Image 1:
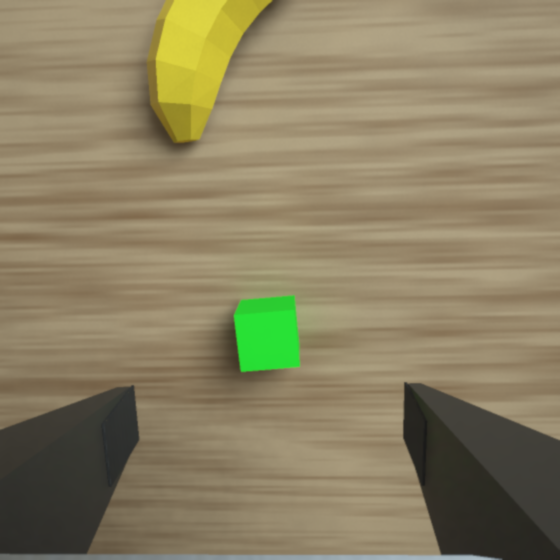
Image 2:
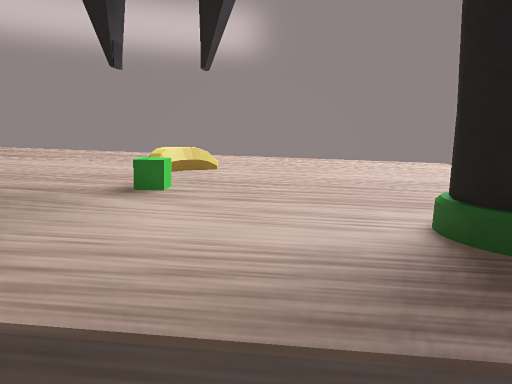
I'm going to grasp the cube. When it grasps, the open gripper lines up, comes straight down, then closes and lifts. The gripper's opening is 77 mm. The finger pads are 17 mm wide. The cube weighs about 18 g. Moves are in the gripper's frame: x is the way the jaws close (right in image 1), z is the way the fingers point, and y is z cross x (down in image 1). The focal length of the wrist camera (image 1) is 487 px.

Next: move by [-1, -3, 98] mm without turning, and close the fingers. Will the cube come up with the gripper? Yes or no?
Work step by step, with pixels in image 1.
Open fingertips: [198, 311] and [357, 308]
Their height above the table: 9 mm
Way in: clear.
The fingers overlap it by 18 mm from their tips.
Width at the pads: 27 mm
Once gripped, the pads press on it head-on.
Weight: about 18 g
Center of mass: [268, 331], 10 mm horizontally from the middle of where it's gripped
The pads can hold that.
Answer: Yes

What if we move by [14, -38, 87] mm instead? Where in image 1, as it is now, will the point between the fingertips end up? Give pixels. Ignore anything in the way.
[309, 238]

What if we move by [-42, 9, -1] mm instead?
[128, 440]

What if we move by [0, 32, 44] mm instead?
[278, 433]

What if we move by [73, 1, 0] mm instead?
[527, 413]

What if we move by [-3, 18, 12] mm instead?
[263, 446]

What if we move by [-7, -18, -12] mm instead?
[236, 368]

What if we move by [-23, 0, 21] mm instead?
[205, 381]
